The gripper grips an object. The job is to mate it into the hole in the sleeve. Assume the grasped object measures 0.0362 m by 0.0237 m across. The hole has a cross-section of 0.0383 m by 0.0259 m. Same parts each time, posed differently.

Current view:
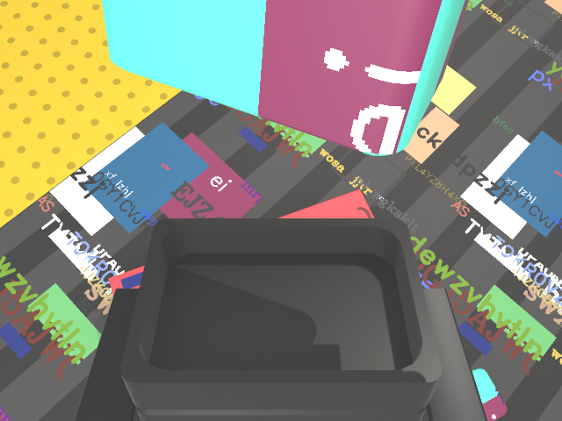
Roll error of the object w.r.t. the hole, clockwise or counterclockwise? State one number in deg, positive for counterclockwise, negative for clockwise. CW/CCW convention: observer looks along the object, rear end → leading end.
-25
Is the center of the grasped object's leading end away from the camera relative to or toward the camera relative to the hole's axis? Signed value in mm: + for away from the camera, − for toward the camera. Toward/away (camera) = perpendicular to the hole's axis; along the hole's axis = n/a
+11
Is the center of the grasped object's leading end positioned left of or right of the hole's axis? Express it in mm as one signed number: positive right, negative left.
0
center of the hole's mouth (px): (280, 289)
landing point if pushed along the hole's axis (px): (281, 234)
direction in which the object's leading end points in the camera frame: [-0.10, 0.73, 0.68]

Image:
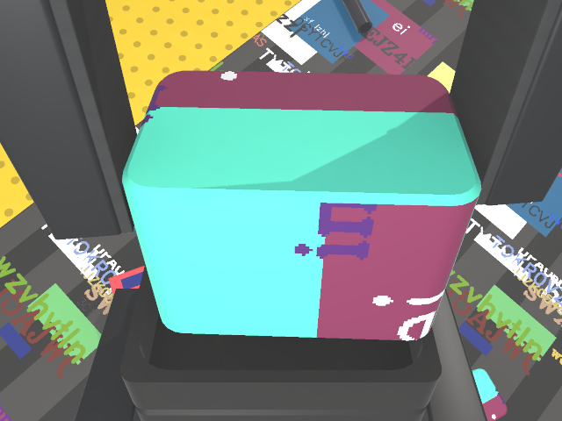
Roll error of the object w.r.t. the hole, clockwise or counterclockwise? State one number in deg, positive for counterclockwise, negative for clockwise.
-2
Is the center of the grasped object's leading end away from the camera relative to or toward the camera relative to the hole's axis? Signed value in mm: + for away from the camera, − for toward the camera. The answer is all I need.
+2
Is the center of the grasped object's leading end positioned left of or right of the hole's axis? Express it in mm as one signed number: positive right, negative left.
+2
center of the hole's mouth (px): (280, 289)
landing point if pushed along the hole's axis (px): (295, 280)
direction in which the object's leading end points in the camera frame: [0.00, 0.71, 0.70]

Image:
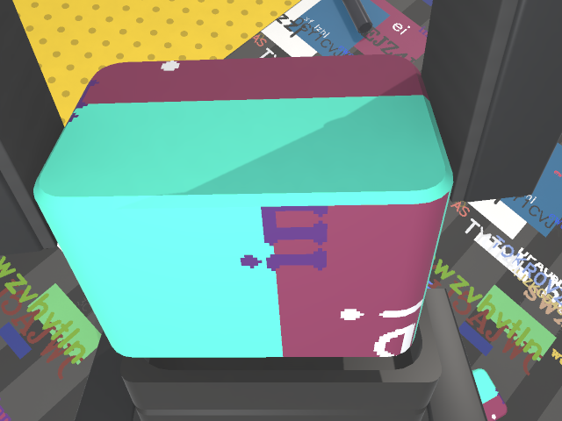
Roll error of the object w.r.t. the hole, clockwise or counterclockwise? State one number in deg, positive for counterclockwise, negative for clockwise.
-1
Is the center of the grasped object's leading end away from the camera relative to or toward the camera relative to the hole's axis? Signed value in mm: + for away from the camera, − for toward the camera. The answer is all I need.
-4
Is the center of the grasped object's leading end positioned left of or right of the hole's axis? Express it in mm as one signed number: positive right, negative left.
-2
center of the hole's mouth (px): (280, 289)
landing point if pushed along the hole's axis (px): (265, 313)
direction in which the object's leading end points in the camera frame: [0.05, 0.71, 0.70]

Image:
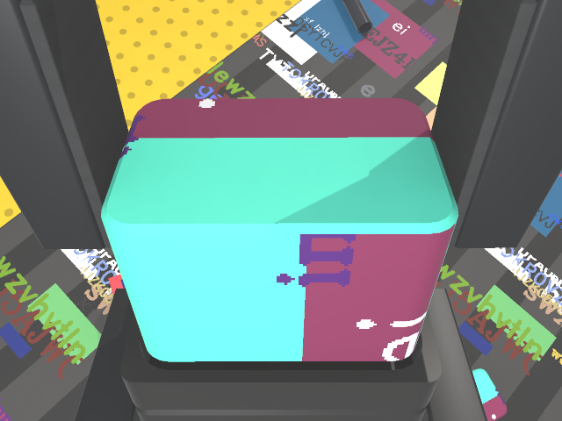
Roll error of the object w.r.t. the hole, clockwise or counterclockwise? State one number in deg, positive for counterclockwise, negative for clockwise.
0
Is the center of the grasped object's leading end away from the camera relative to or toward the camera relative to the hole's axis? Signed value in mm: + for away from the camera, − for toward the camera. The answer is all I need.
-1
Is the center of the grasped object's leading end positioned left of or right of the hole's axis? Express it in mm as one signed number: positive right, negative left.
0
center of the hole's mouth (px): (280, 289)
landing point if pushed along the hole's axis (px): (280, 292)
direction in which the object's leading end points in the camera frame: [0.00, 0.72, 0.70]
